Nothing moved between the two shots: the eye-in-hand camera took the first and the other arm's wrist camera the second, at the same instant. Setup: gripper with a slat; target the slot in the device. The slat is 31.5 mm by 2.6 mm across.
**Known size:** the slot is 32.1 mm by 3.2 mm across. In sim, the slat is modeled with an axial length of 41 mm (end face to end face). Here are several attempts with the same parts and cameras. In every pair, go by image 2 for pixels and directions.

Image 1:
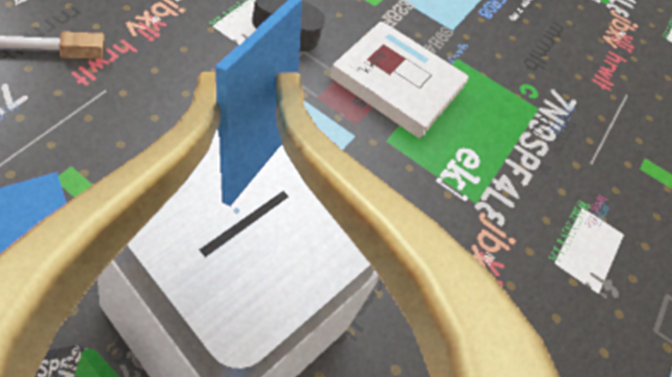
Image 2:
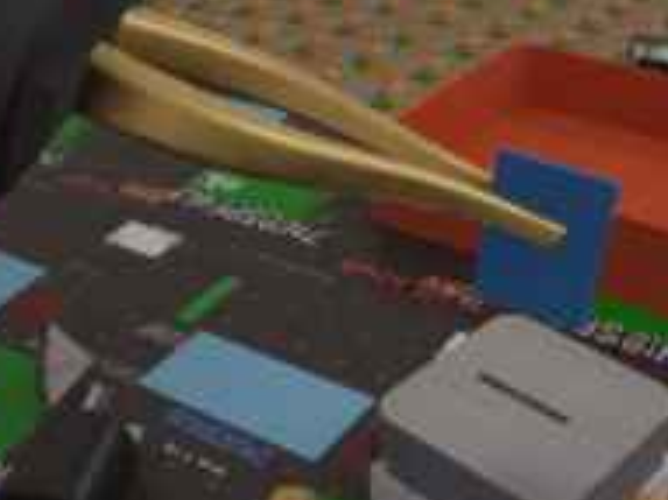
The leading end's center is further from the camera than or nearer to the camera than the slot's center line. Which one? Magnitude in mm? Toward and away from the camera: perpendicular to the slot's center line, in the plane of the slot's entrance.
0.0 mm

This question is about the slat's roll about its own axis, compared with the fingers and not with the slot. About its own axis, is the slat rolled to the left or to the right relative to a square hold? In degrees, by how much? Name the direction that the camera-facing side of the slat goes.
Left, 31°

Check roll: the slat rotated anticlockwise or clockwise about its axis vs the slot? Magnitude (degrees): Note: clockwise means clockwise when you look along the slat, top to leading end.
Anticlockwise, 17°

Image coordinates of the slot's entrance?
(522, 398)

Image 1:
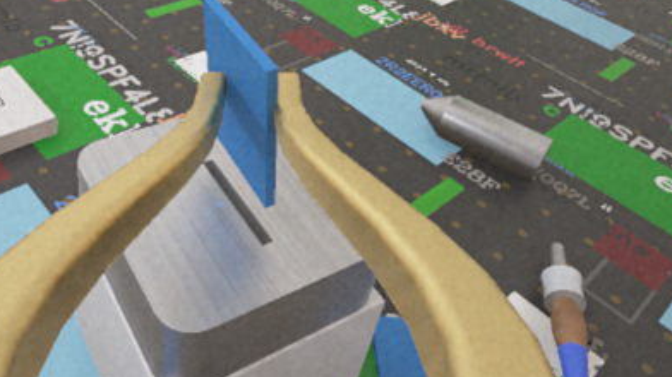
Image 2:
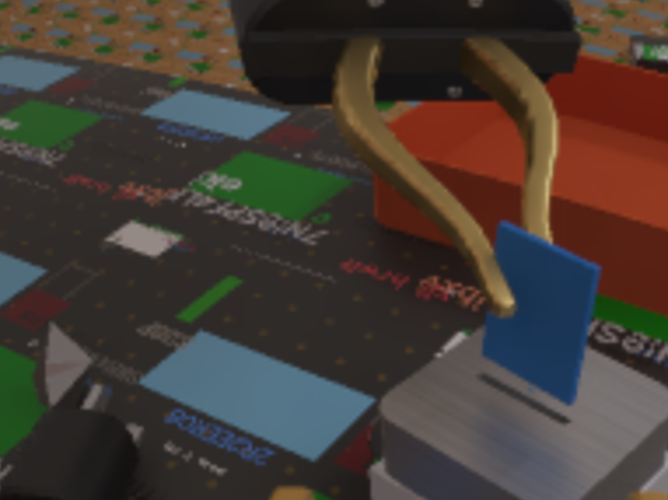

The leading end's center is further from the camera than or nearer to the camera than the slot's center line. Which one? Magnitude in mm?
Nearer, 2.9 mm

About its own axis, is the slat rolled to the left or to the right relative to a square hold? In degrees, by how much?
Right, 28°

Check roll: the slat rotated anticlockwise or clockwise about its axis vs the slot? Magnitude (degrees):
Clockwise, 3°

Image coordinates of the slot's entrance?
(522, 398)
